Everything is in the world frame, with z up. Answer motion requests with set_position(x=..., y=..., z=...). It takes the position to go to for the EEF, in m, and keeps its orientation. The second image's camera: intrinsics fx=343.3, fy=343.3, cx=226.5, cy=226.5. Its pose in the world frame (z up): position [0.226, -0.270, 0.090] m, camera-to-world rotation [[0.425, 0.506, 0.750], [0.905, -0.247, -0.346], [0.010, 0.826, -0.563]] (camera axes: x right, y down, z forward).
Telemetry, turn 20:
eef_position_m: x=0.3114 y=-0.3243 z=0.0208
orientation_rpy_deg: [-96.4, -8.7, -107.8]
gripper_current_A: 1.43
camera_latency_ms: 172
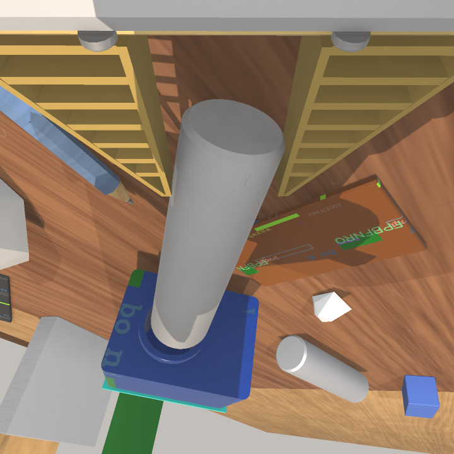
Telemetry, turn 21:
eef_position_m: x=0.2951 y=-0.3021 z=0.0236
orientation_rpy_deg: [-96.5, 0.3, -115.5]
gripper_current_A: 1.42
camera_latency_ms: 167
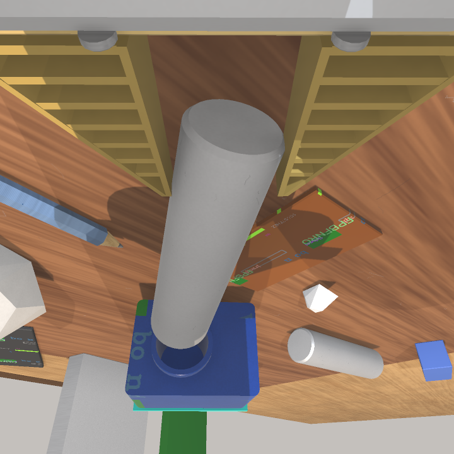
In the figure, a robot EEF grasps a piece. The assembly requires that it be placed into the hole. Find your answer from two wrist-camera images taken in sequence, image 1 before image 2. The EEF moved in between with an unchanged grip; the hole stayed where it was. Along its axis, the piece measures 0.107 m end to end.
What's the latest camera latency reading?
167 ms

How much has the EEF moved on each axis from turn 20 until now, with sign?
x=-0.0163 y=0.0222 z=0.0028

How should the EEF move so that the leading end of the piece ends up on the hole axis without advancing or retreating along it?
set_position(x=0.2957, y=-0.3011, z=0.0246)
